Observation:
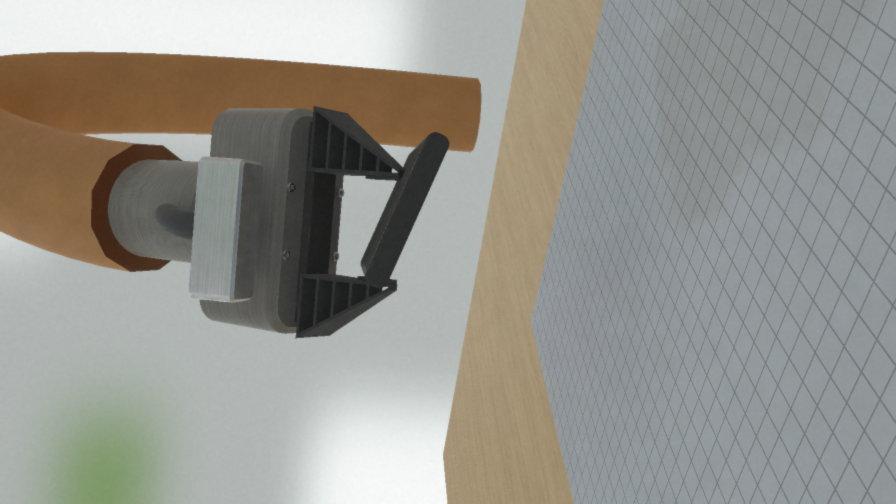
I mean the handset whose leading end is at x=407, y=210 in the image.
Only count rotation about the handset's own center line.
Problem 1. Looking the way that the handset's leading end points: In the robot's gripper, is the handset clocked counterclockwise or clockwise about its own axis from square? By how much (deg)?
counterclockwise, 20°
